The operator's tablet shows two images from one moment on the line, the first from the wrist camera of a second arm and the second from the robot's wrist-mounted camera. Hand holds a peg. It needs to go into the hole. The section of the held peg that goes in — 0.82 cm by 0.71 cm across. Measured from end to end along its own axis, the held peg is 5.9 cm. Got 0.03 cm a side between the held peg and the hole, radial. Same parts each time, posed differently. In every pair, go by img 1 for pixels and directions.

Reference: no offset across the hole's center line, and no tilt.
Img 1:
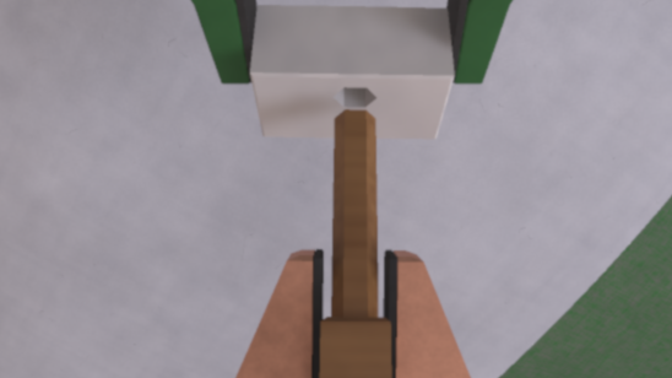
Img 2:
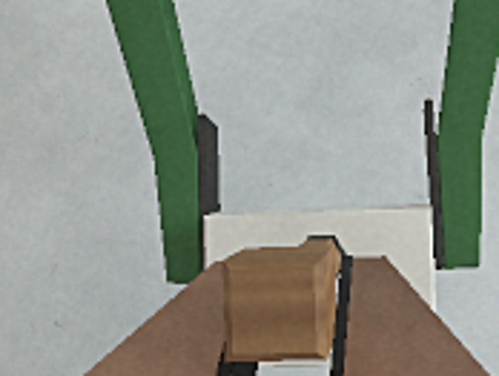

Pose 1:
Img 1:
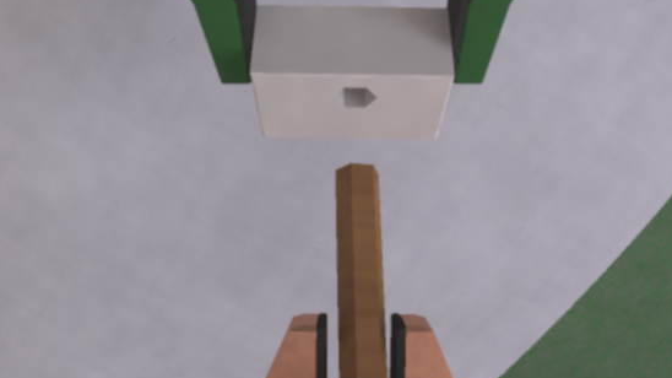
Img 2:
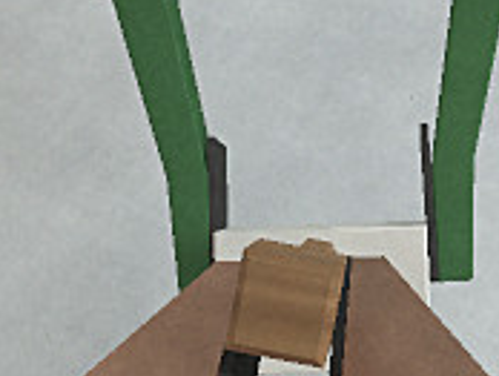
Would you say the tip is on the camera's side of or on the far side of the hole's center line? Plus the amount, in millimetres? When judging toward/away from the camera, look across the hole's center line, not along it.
camera's side, 3.7 mm
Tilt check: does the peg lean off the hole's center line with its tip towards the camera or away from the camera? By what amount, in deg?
0°
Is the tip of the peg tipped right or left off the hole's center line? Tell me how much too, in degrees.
left, 2°
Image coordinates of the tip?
(357, 171)

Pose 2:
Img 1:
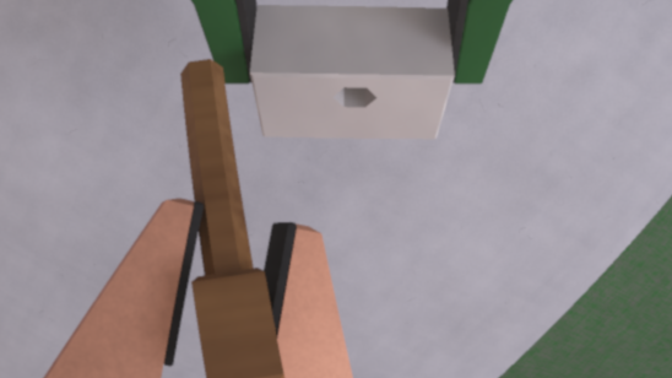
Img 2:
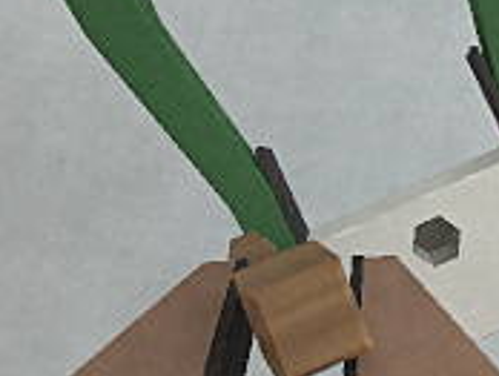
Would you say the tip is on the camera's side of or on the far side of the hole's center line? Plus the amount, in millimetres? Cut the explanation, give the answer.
camera's side, 7.5 mm
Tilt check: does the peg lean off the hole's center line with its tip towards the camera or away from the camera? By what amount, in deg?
0°
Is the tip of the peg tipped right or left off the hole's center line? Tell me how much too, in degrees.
left, 13°
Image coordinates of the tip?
(201, 70)
